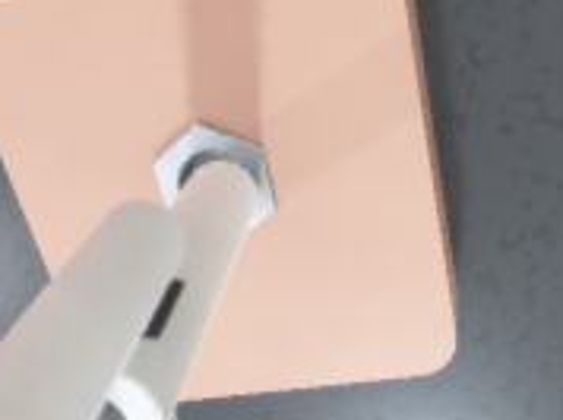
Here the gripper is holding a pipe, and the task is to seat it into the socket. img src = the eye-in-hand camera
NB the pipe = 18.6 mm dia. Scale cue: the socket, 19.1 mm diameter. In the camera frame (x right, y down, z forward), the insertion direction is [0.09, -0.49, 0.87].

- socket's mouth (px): (214, 187)
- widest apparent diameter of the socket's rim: 75 px
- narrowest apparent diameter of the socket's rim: 65 px
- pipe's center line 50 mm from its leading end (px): (182, 268)
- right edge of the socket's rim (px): (249, 188)
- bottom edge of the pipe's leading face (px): (226, 229)
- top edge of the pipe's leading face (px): (219, 160)
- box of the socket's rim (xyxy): [178, 151, 249, 221]
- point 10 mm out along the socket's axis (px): (203, 200)
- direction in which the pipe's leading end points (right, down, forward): [-0.01, -0.46, 0.89]
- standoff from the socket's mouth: 0.004 m
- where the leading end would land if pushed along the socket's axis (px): (226, 191)
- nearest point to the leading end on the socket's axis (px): (209, 192)
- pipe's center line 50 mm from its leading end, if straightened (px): (159, 276)
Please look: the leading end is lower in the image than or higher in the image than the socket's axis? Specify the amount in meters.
lower, 0.001 m
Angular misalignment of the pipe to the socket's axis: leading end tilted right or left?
left
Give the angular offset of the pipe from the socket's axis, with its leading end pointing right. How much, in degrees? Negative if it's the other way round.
-6
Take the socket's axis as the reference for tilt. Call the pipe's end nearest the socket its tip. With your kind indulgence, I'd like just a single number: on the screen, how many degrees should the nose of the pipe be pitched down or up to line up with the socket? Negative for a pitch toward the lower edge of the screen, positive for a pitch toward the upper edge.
+2°
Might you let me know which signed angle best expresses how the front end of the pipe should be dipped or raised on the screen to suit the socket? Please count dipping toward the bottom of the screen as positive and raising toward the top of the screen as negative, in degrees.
-2°
